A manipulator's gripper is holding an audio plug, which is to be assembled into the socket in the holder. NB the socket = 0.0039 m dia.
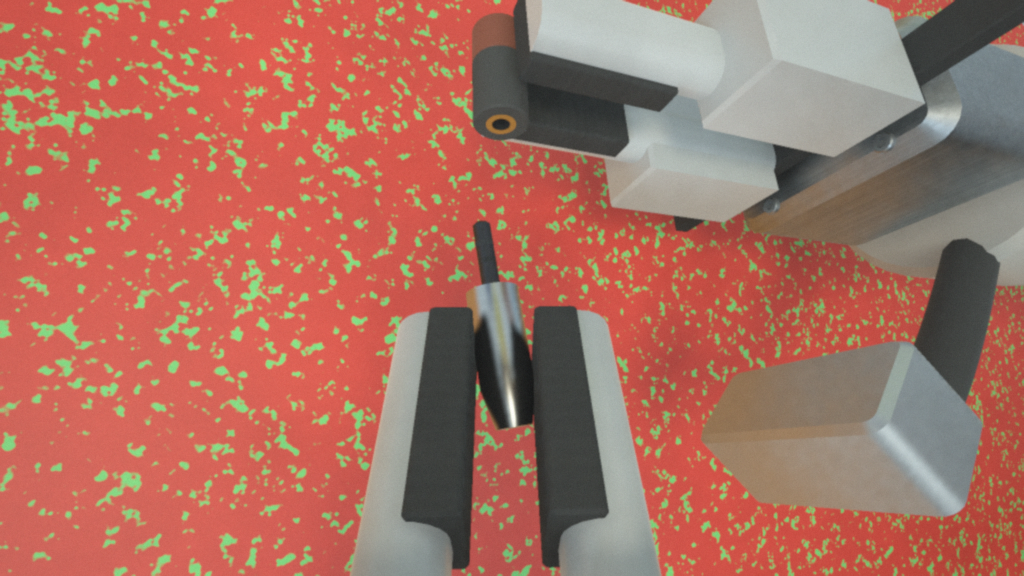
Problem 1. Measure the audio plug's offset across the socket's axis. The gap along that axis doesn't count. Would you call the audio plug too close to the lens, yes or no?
No
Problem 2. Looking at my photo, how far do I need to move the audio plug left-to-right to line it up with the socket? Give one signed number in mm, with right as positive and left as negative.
+4.5 mm
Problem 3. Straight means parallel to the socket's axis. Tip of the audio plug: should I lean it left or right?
Right.
